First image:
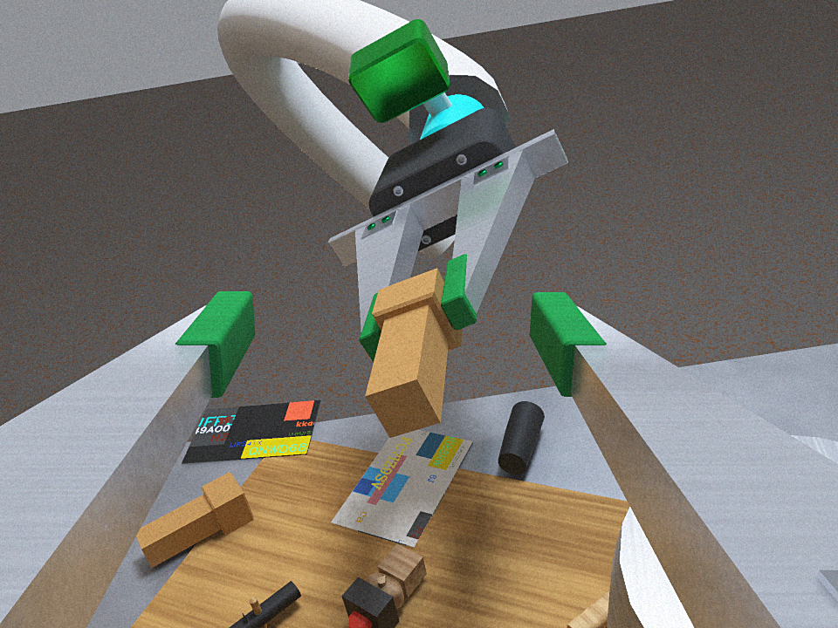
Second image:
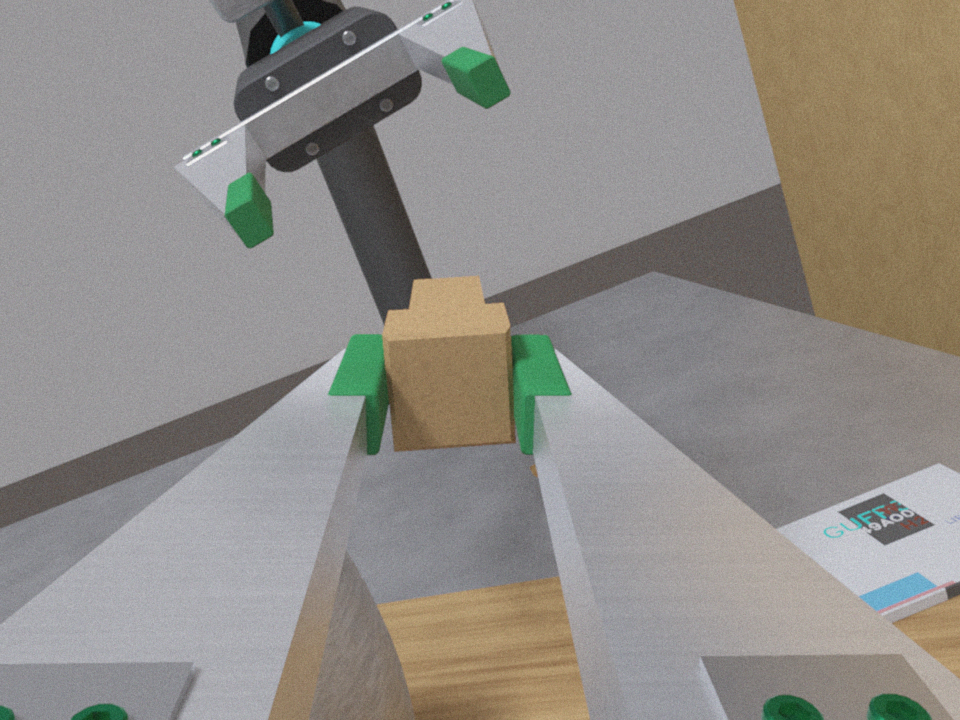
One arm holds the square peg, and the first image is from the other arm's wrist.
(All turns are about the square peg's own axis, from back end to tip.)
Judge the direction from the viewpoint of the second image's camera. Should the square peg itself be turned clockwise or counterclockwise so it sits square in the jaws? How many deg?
clockwise, 4 degrees
